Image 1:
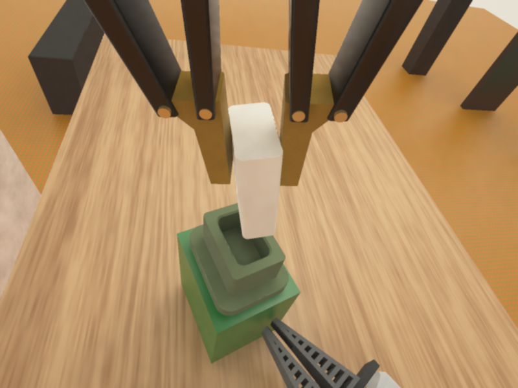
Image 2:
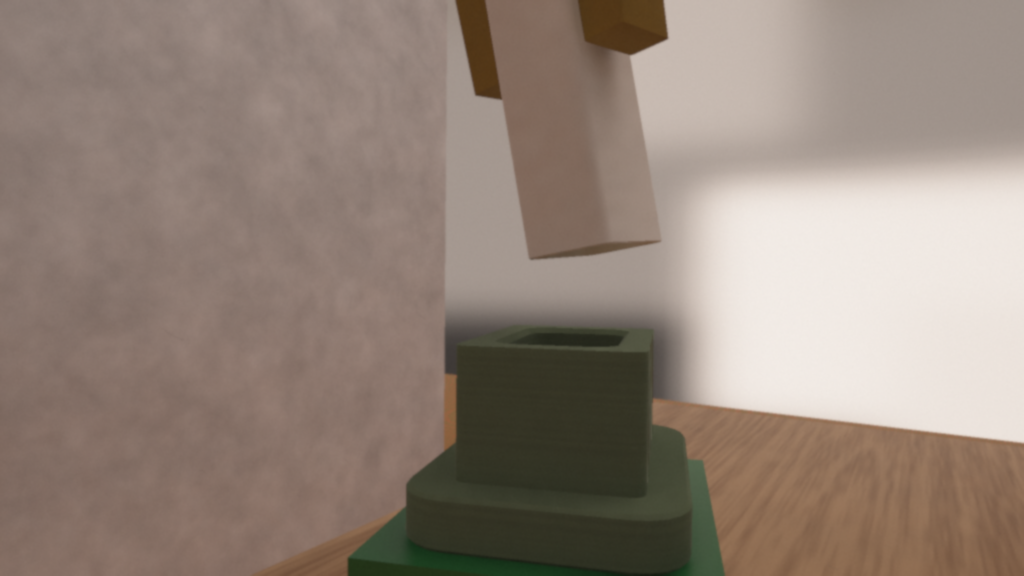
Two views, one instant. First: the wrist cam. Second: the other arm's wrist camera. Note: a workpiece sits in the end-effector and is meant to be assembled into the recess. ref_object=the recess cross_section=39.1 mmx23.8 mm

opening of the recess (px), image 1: (243, 235)
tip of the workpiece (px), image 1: (255, 212)
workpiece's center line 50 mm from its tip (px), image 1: (254, 159)
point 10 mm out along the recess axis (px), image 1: (245, 227)
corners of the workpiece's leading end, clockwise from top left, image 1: (236, 192), (266, 188), (276, 235), (243, 239)
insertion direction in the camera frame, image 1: [-0.16, 0.64, 0.75]
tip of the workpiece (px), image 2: (599, 250)
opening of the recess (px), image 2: (567, 335)
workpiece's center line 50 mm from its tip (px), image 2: (563, 37)
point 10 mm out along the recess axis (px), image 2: (568, 292)
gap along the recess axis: 20 mm
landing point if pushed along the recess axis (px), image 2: (598, 335)
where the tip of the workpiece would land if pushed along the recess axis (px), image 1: (250, 229)

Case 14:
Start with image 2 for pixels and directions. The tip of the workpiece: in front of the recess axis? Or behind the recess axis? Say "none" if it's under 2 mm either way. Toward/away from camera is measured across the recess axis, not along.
none

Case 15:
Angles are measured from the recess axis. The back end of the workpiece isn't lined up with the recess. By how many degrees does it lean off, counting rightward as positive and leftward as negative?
-10°

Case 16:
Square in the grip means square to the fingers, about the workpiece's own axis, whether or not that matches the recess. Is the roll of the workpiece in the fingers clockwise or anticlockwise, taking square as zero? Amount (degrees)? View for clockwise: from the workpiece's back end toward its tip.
anticlockwise, 11°

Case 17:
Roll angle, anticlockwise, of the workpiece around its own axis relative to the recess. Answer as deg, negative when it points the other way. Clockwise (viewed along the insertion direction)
-18

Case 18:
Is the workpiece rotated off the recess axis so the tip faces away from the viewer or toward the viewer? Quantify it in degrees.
toward, 1°

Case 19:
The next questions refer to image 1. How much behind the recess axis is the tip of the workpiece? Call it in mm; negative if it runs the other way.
6

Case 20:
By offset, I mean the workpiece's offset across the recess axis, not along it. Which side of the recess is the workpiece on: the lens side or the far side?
the far side
